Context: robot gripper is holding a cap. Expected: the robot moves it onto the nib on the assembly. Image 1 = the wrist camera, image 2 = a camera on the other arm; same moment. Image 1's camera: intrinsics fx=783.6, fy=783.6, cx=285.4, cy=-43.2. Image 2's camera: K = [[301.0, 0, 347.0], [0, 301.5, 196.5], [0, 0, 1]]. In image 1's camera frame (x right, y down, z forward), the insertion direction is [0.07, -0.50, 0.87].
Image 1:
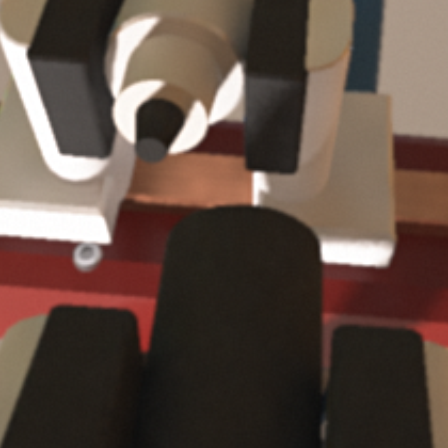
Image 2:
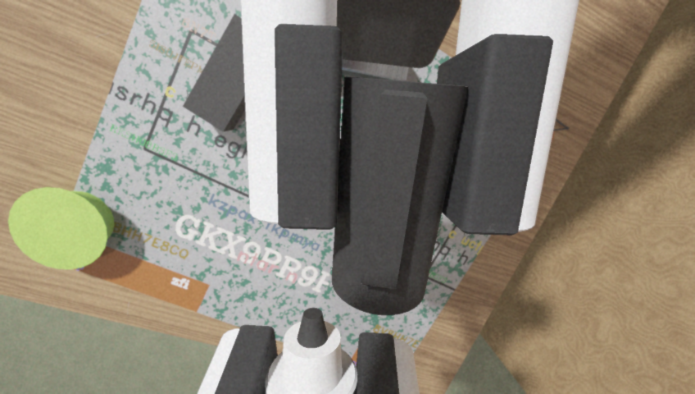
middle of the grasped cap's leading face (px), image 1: (244, 248)
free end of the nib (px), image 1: (150, 150)
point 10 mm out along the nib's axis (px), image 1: (131, 214)
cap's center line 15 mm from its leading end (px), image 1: (233, 386)
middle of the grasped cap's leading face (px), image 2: (377, 282)
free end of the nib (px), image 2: (312, 313)
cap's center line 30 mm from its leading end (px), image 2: (399, 123)
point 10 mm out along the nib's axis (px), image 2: (313, 270)
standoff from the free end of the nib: 0.010 m
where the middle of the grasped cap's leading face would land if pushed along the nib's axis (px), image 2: (374, 327)
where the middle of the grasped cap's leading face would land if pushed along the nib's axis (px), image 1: (253, 182)
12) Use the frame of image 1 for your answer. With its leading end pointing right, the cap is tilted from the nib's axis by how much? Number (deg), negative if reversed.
-3.4
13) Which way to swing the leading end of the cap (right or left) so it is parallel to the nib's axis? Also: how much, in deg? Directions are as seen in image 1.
right, 3.4°
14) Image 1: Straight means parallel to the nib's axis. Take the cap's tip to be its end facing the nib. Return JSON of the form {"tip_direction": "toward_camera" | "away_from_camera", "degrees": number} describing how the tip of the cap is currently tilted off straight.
{"tip_direction": "toward_camera", "degrees": 7.6}
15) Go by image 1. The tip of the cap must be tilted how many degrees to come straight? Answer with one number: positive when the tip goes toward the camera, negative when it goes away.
-7.6°
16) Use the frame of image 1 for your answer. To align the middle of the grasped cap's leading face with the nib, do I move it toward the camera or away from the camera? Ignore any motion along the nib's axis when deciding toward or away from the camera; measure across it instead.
toward
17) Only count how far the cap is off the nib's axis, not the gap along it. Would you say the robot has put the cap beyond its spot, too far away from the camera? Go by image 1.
Yes
